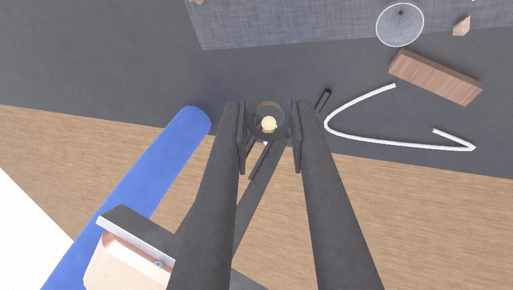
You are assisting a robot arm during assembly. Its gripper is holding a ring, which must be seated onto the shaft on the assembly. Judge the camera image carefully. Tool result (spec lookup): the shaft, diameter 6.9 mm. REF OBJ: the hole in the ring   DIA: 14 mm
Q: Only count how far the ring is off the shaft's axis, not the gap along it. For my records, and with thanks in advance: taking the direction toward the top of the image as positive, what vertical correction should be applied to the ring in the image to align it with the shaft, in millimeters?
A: -1.5 mm

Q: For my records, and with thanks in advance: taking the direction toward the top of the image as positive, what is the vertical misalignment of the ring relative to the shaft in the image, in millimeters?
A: +1.5 mm

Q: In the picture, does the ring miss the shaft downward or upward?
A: It misses upward in the picture.
